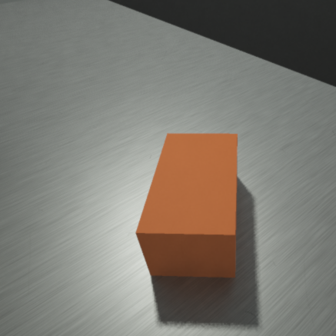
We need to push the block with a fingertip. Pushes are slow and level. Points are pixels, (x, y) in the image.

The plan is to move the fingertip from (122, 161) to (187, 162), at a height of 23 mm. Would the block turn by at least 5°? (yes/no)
yes
